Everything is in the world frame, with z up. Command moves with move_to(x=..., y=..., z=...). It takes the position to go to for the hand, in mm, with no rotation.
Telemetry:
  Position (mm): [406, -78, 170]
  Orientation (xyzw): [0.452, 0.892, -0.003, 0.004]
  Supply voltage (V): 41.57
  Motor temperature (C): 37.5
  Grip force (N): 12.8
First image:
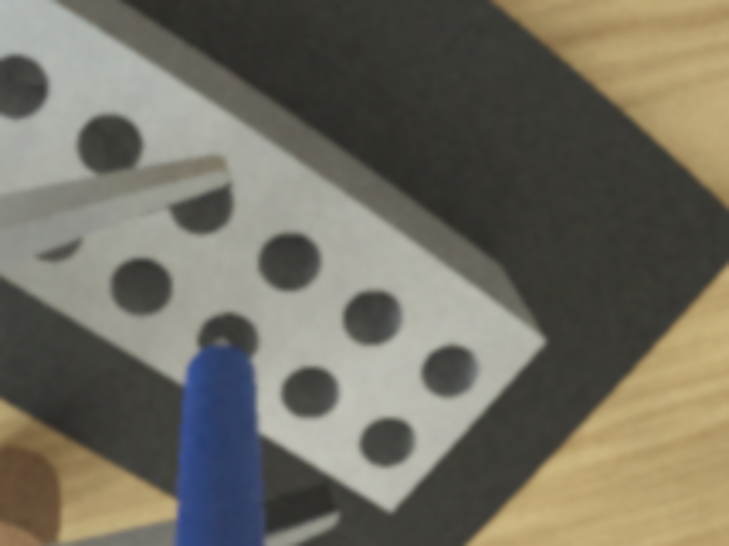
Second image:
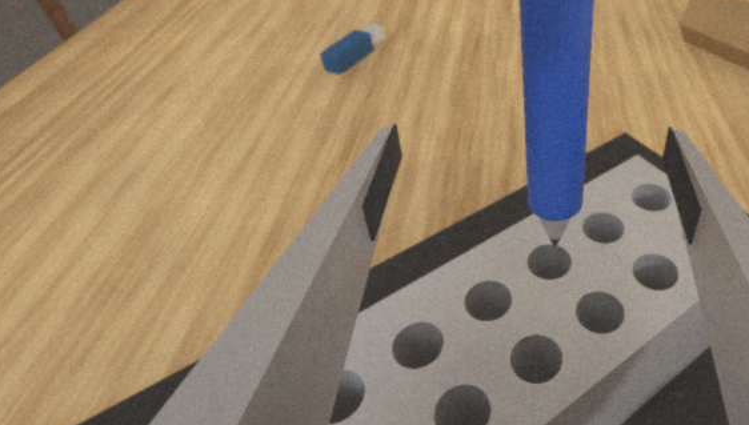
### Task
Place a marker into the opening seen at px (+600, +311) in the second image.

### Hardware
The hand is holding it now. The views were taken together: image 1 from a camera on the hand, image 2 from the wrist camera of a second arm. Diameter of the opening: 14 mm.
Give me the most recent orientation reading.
[0.452, 0.892, -0.003, 0.004]
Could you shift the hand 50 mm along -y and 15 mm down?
move_to(x=406, y=-128, z=155)
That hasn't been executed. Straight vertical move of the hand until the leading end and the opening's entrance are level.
move_to(x=406, y=-78, z=143)
